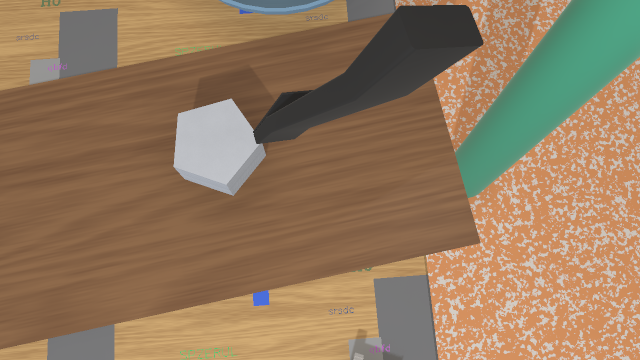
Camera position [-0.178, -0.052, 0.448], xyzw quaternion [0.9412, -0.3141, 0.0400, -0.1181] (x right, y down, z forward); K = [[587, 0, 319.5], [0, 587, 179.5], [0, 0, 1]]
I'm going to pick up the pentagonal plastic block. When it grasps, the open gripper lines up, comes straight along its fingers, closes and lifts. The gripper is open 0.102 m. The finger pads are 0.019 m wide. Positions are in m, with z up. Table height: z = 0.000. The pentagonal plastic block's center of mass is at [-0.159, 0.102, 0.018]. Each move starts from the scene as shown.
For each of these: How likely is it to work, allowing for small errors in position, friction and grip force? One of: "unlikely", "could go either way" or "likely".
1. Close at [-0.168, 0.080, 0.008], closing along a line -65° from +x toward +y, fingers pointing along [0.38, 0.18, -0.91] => likely
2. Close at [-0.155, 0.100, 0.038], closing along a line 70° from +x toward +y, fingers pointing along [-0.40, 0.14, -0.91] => unlikely
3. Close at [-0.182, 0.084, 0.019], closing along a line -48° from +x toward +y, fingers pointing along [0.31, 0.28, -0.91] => likely
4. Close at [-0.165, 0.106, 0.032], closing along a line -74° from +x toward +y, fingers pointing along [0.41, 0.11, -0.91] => could go either way
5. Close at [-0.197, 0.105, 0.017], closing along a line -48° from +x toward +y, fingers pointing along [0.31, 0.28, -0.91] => unlikely
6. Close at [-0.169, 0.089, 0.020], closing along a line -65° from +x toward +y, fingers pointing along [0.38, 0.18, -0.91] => likely
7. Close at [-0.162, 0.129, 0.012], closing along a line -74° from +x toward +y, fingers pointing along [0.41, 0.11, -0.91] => unlikely
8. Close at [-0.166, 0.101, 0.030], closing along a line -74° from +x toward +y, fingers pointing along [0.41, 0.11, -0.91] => likely
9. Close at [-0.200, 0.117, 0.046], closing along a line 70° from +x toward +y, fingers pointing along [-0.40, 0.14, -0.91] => unlikely
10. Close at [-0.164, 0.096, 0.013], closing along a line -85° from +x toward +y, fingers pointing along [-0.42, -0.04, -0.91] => likely
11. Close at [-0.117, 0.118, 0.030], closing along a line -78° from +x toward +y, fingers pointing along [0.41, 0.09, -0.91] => unlikely
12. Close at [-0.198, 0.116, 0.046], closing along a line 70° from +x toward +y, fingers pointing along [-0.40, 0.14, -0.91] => unlikely
